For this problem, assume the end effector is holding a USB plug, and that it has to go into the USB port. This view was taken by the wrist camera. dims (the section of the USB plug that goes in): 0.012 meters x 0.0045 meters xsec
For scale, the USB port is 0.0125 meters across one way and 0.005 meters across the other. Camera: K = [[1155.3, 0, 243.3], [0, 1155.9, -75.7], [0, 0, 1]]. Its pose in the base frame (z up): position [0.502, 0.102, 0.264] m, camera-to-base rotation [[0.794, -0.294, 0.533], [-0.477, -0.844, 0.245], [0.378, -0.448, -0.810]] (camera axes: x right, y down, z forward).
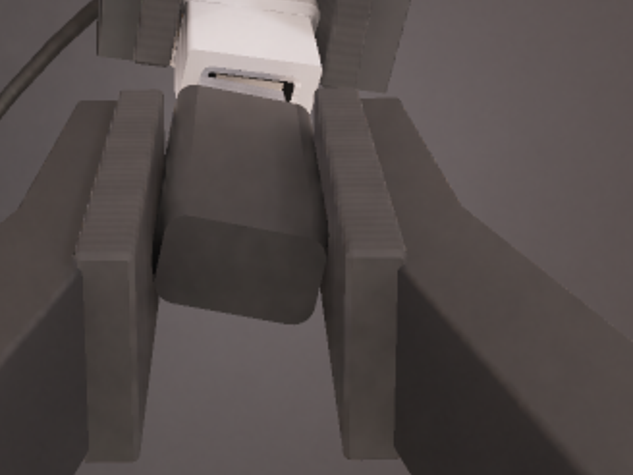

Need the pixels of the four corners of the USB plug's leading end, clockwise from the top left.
(199, 74), (284, 90), (277, 120), (193, 104)
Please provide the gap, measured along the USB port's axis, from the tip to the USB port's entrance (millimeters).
1.3
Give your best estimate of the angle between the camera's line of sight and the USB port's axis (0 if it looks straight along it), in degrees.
36
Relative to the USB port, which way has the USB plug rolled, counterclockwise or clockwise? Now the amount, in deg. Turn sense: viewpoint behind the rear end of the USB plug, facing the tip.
1° clockwise
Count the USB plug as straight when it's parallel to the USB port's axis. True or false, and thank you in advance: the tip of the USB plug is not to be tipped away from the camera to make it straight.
True
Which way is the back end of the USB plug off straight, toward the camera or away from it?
Toward the camera, by 16°.
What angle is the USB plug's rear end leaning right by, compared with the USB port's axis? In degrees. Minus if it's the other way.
-2
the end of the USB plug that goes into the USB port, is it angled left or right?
right
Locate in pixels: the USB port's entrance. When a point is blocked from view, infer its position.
(248, 91)
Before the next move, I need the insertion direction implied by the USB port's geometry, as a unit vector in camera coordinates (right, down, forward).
[-0.07, -0.46, 0.89]
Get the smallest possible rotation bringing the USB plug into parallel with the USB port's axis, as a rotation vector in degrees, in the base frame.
[13, -5, 8]
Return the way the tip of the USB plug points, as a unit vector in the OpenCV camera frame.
[-0.01, -0.20, 0.98]
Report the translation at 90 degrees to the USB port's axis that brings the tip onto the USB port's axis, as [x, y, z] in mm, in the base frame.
[1.2, -0.6, 0.6]
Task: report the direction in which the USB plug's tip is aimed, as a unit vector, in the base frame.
[0.58, 0.41, -0.71]
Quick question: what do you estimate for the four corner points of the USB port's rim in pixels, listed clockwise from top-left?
(208, 71), (295, 82), (287, 111), (201, 100)
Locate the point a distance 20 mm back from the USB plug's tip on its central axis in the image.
(239, 154)
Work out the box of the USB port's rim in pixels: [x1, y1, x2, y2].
[201, 71, 295, 111]
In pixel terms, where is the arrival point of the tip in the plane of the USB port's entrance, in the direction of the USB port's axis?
(238, 92)
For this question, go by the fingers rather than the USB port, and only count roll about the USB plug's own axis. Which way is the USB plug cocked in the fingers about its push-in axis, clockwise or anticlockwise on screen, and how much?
clockwise, 12°
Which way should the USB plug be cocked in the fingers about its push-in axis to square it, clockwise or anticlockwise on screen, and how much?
anticlockwise, 12°
